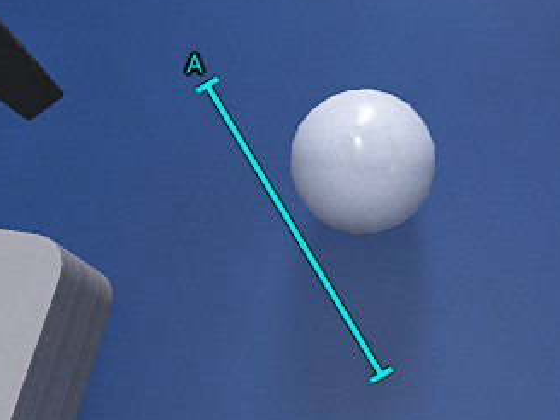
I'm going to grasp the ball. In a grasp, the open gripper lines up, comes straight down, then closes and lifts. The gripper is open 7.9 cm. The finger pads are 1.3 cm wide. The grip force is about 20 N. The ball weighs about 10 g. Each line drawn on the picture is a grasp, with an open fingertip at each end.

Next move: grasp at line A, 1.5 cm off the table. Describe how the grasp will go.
A finger catches its edge, and pushes it aside.
